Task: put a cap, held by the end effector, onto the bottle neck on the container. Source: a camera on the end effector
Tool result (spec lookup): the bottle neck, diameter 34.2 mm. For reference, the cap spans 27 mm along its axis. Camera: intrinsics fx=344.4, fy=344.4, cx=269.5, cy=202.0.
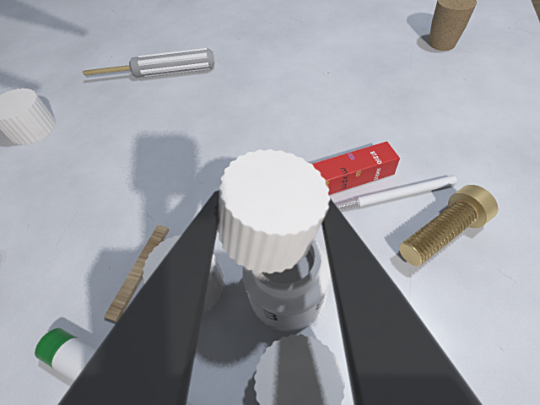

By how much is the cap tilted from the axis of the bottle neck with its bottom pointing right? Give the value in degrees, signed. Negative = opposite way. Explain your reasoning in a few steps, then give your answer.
Bottom at [265, 230]
20 mm back along its center line: [272, 200]
If it were straight, that would be at [261, 202]
The difference has a component of 11.7 px right
At about 2.72 px/mm, that's 11.7 / 2.72 = 4.3 mm
Its upper end leans asin(4.3 / 20) = 12° that way, so its bottom points left
So: -12
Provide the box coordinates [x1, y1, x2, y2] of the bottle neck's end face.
[250, 225, 319, 288]
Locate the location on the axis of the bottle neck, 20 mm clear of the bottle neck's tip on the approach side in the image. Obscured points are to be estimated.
[283, 234]
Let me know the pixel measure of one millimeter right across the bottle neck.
2.1
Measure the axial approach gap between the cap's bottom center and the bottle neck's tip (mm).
24.3 mm
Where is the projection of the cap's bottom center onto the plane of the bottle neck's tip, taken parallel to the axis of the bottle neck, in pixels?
[269, 256]
